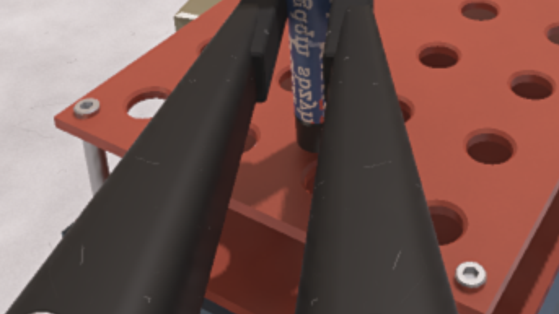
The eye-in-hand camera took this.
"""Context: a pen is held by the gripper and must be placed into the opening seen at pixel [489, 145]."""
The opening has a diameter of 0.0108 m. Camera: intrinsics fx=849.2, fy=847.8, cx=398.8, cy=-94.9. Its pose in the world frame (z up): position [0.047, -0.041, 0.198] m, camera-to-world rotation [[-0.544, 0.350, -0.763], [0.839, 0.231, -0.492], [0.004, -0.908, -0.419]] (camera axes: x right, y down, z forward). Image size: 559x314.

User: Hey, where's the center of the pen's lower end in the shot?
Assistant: (319, 140)
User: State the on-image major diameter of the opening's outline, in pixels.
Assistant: 48 px
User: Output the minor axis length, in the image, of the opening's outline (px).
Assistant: 31 px
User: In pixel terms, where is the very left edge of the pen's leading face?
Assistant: (300, 139)
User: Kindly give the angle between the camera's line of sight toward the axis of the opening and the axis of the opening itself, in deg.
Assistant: 50°
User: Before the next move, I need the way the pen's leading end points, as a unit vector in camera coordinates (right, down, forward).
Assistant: [0.00, 0.89, 0.46]
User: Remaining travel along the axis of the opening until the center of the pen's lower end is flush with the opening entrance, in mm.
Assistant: 1.7 mm
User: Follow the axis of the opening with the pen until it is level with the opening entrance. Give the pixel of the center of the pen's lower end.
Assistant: (319, 145)
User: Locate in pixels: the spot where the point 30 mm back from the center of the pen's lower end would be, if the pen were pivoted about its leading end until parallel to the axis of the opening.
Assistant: (314, 28)
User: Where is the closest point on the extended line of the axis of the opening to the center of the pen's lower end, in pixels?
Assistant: (490, 139)
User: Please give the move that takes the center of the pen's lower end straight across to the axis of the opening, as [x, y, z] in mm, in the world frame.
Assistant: [-21.3, 32.5, 0.0]
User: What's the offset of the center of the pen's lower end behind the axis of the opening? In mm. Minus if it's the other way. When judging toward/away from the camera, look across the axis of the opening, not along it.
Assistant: -0.7
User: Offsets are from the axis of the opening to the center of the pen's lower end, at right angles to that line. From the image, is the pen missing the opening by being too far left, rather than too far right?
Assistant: Yes
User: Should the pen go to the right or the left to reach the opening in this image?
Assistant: The right
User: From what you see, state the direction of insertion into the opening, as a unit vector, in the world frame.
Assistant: [0.00, 0.00, -1.00]
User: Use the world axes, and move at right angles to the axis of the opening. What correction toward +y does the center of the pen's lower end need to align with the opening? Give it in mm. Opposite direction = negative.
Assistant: +32.5
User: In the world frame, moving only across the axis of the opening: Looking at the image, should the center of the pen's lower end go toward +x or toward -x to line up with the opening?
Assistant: -x
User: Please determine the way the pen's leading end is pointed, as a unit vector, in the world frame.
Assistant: [-0.04, -0.03, -1.00]
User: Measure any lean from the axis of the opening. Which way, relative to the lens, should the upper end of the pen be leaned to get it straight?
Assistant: Away from the lens
